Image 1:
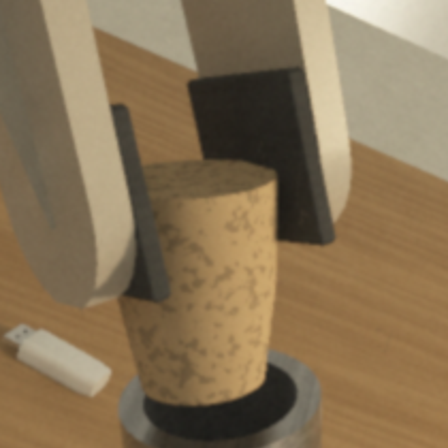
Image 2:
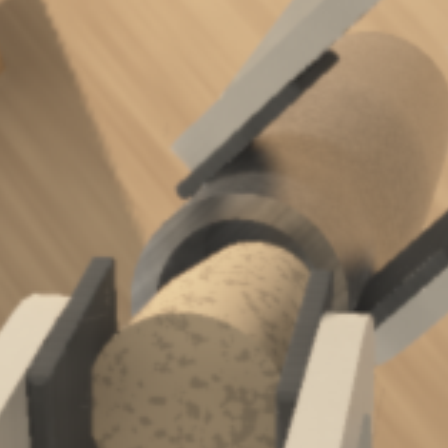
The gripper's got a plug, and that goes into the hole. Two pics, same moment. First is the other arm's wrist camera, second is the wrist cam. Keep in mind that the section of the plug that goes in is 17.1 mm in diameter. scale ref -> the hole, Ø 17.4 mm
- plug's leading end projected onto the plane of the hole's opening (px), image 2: (264, 295)
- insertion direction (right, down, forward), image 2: [0.03, -0.05, 1.00]

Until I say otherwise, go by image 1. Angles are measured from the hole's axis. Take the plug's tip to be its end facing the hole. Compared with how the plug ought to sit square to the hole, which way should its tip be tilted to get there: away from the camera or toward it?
Away from the camera

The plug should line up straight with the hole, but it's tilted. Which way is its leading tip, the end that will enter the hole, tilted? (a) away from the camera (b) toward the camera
b
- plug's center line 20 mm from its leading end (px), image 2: (197, 396)
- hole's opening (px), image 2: (239, 301)
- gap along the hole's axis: 3.8 mm
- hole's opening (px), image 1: (221, 396)

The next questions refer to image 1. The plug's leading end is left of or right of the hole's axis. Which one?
left

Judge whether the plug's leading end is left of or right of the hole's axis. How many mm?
left, 1.8 mm
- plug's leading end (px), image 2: (257, 305)
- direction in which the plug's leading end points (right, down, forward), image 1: [0.00, 0.96, 0.28]
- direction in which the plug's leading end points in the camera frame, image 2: [0.11, -0.17, 0.98]
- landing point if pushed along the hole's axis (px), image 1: (205, 407)
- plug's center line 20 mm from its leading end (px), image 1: (191, 204)
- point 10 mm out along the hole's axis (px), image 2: (219, 330)

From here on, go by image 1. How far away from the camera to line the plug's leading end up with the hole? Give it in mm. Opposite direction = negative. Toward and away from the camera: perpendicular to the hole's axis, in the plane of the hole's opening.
+2.0

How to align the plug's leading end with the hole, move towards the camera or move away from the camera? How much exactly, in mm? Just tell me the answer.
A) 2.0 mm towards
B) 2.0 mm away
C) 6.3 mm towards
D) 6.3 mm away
B
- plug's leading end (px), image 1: (203, 379)
